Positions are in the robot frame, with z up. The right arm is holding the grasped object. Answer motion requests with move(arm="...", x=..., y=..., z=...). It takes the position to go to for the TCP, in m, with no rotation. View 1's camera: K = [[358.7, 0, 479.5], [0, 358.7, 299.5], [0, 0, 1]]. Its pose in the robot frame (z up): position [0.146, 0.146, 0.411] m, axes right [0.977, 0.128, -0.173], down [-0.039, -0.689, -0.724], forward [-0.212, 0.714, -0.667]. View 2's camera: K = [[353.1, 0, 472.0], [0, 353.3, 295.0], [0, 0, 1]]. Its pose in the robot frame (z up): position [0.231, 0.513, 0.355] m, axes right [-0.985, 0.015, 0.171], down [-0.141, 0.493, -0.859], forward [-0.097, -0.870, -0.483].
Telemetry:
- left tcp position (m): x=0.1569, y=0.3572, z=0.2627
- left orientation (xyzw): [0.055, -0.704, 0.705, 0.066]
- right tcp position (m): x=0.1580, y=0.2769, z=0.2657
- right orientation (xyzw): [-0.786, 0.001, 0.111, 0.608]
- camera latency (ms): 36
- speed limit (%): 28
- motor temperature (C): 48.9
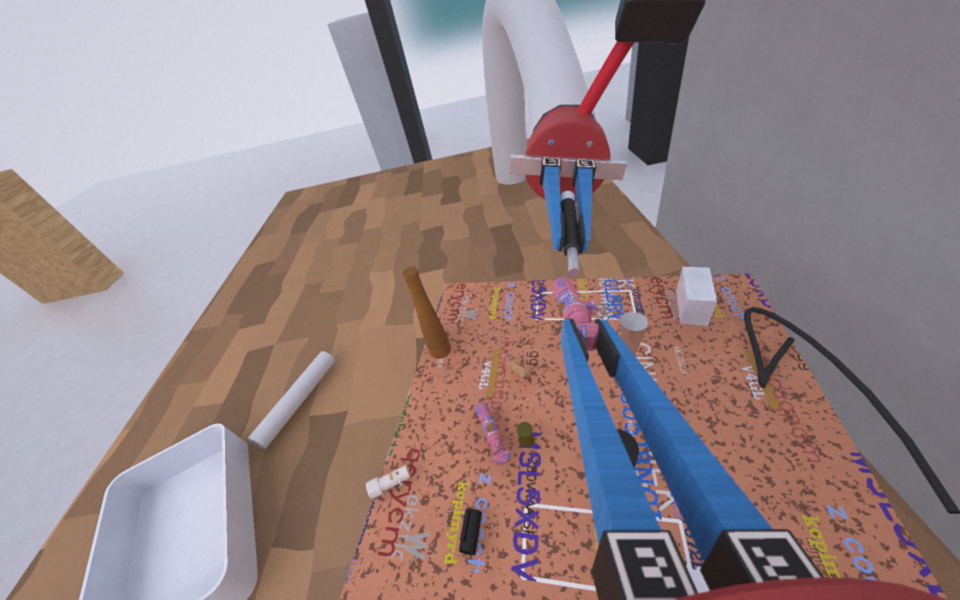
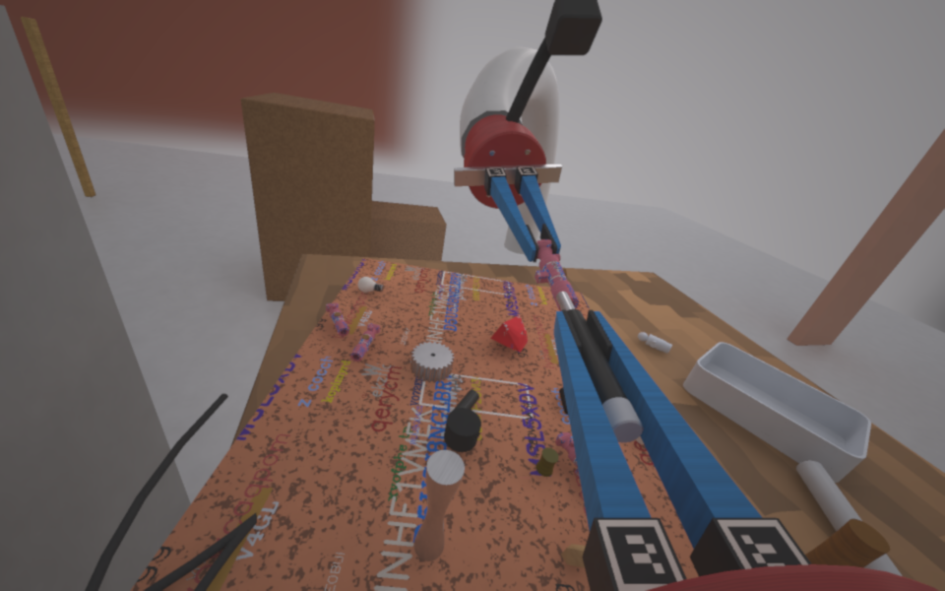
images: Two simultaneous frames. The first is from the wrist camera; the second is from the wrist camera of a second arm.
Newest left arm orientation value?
[0.055, -0.704, 0.705, 0.066]
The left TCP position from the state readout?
x=0.1569, y=0.3572, z=0.2627
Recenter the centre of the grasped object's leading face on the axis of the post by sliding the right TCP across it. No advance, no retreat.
move(arm="right", x=0.1657, y=0.2769, z=0.2732)
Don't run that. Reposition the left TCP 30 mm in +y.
move(arm="left", x=0.1569, y=0.3872, z=0.2627)
